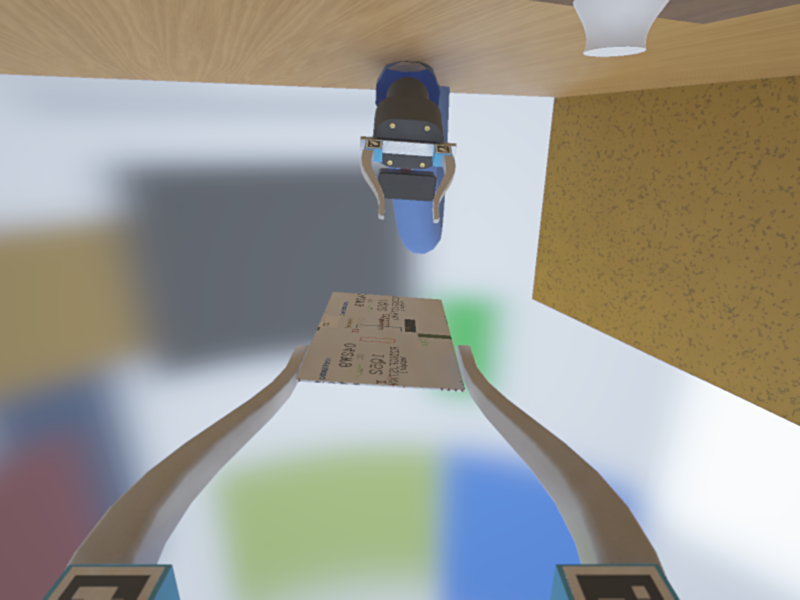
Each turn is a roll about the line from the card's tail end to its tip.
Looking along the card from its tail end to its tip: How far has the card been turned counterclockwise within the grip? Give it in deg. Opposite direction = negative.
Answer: -4
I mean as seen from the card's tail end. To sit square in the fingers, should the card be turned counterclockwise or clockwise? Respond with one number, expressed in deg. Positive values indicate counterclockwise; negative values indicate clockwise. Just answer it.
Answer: 4
